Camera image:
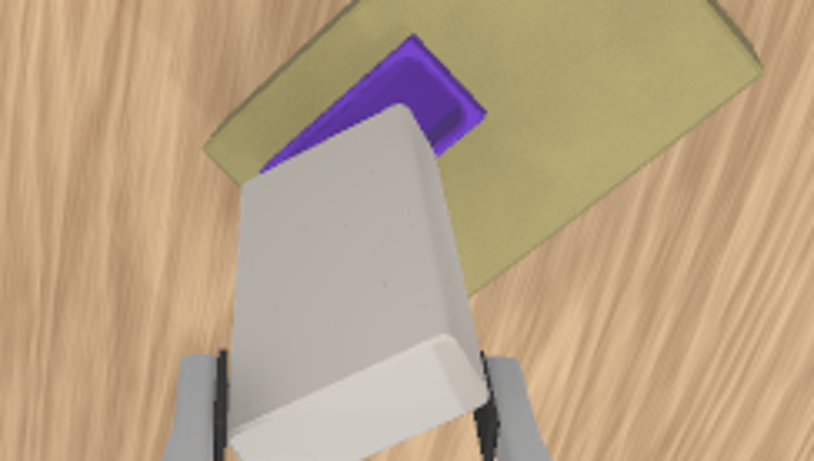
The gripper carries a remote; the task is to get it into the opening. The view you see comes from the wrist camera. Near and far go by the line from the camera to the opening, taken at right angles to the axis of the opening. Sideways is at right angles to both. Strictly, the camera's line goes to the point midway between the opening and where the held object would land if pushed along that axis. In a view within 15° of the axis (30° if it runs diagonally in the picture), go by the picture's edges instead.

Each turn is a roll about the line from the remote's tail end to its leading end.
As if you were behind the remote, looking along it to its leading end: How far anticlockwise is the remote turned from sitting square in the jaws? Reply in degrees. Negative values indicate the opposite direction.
31

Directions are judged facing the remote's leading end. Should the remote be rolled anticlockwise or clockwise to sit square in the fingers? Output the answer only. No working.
anticlockwise

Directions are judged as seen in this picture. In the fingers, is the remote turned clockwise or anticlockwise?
anticlockwise

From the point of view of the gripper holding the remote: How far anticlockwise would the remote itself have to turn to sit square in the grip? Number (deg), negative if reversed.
-31
